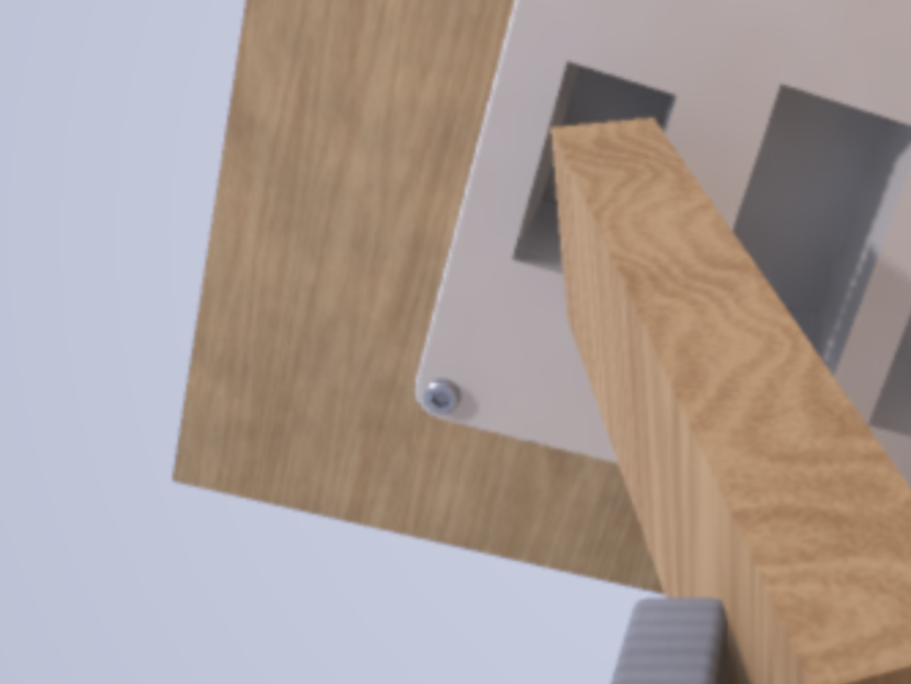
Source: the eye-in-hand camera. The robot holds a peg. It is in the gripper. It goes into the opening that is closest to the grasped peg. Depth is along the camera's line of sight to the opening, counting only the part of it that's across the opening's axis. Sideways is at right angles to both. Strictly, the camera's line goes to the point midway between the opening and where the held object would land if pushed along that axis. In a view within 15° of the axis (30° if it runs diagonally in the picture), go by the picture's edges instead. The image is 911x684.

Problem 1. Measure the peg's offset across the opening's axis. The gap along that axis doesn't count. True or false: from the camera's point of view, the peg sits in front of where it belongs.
False
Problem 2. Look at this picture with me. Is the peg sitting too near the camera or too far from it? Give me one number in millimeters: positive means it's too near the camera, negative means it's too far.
-1.9 mm
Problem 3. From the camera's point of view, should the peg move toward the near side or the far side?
Toward the near side.
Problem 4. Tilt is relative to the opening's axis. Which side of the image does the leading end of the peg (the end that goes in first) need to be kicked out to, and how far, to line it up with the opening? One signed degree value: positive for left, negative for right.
-17°
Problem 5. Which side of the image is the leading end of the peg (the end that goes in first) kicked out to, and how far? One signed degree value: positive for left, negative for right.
17°
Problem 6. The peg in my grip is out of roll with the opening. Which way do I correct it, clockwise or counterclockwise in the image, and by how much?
Clockwise, by 19°.
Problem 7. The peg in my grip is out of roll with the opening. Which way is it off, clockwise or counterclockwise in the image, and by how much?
Counterclockwise, by 19°.
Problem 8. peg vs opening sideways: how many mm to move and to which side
4.9 mm, left
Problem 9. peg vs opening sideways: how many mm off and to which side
4.9 mm, right
